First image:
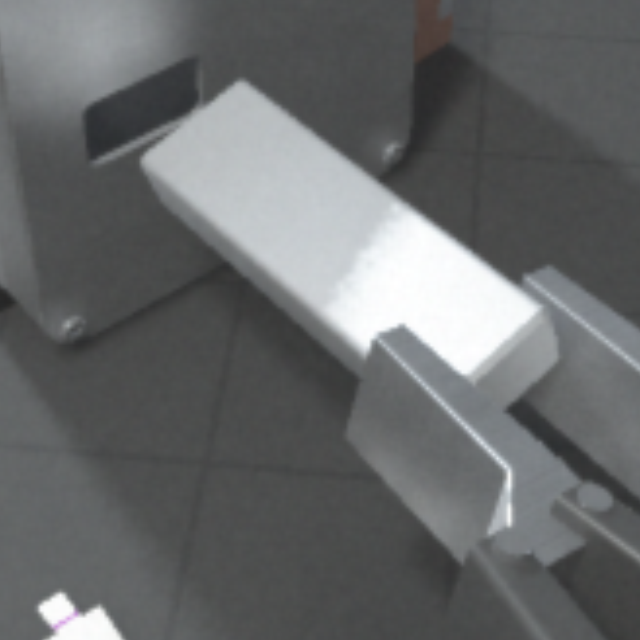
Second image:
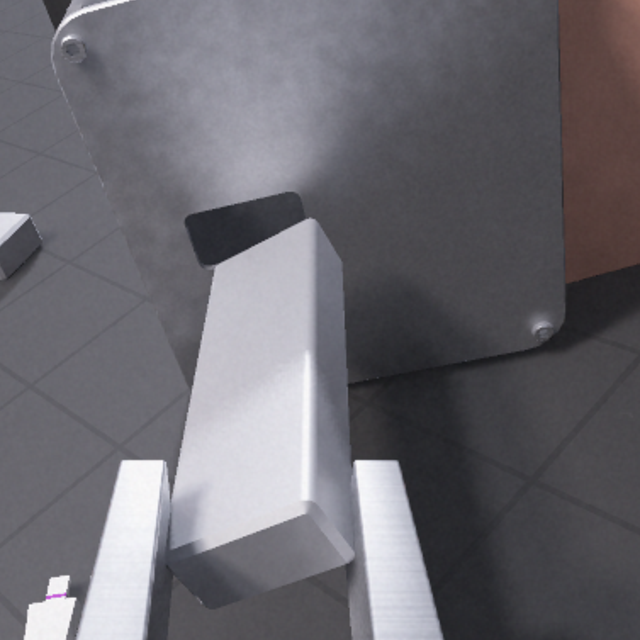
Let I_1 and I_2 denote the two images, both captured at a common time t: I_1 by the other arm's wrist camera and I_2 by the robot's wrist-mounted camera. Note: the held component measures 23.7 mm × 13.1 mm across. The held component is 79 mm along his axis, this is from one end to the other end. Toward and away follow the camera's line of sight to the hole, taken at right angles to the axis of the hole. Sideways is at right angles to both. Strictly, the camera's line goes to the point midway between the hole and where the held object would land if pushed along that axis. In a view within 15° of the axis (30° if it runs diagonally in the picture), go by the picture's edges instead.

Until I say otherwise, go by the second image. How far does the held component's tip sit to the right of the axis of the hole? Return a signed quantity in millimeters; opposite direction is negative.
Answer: +6
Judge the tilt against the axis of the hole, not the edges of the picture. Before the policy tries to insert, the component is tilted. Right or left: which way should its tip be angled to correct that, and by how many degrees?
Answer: Left, 2.9 degrees
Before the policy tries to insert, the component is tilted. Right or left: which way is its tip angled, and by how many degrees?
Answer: Right, 2.9 degrees
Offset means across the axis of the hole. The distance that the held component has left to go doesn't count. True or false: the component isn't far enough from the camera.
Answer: False
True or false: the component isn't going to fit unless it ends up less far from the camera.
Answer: True
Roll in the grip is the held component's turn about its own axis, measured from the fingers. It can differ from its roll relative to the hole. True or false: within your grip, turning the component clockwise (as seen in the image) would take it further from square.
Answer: False
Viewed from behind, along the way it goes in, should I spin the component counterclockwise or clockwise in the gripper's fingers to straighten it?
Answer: clockwise
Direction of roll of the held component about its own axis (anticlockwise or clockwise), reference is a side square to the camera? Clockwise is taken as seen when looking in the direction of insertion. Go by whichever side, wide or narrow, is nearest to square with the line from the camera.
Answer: anticlockwise
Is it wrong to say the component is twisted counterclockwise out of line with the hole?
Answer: No
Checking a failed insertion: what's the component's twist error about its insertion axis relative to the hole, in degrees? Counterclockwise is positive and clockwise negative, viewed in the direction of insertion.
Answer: 16.6°
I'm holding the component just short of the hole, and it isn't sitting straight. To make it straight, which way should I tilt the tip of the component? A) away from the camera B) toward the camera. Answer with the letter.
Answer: B
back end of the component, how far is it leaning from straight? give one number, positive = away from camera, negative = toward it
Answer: -4.1°
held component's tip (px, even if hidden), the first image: (200, 139)
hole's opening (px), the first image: (145, 110)
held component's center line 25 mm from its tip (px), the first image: (283, 207)
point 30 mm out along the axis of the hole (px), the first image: (248, 200)
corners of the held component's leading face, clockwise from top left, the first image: (142, 156), (237, 82), (255, 122), (163, 195)
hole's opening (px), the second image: (248, 232)
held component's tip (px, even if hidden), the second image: (278, 264)
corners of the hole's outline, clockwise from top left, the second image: (181, 216), (298, 189), (313, 247), (201, 271)
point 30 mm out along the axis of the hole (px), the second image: (246, 319)
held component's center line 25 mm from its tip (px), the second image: (273, 333)
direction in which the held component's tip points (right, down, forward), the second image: [0.05, -0.62, 0.79]
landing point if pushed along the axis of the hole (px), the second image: (277, 241)
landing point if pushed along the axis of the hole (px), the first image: (172, 114)
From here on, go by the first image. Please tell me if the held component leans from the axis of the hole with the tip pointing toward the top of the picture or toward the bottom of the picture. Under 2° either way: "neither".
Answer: neither
